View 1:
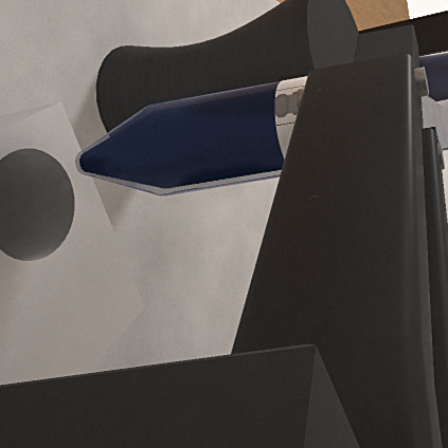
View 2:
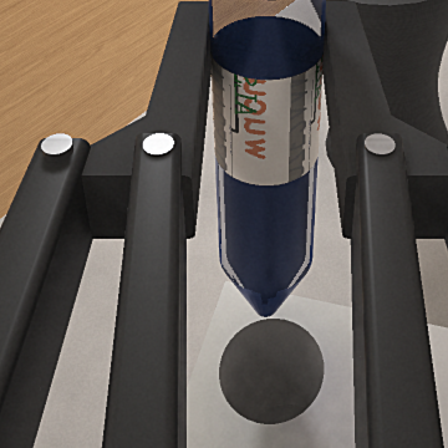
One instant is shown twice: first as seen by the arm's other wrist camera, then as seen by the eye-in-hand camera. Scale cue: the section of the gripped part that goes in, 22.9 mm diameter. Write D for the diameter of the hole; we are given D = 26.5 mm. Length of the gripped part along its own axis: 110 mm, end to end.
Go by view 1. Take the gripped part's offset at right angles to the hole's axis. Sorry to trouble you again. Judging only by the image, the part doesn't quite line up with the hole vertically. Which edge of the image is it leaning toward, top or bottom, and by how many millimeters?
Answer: Top, 7.3 mm
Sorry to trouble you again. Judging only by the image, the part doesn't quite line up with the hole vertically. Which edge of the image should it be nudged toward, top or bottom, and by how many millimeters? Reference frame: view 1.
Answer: Bottom, 7.3 mm
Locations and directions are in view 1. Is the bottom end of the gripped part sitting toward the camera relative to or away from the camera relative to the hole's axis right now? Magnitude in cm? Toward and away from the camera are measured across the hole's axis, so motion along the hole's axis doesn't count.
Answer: away, 0.98 cm
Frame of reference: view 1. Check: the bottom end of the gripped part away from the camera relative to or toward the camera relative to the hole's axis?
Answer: away
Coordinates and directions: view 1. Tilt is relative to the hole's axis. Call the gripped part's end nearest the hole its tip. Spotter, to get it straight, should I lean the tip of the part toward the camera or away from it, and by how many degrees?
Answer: Away from the camera, 9°
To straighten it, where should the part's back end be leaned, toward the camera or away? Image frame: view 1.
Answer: It should be leaned toward the camera.
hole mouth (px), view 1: (32, 203)
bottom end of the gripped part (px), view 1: (82, 163)
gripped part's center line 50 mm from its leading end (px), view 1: (274, 130)
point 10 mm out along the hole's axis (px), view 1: (66, 197)
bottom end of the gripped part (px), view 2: (265, 307)
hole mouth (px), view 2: (271, 368)
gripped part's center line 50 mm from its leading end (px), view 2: (266, 162)
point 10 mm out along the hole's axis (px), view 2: (267, 347)
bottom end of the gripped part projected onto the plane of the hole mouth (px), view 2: (268, 322)
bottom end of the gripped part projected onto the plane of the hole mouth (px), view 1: (59, 167)
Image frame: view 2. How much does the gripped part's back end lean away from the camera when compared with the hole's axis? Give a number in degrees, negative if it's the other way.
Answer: 5
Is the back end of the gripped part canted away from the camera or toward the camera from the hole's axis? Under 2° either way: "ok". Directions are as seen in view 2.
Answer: away
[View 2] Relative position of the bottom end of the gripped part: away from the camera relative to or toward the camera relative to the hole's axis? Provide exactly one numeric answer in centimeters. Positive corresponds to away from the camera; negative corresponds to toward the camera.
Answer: 1.22
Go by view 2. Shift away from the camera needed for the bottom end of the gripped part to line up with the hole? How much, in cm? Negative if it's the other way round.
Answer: -1.22
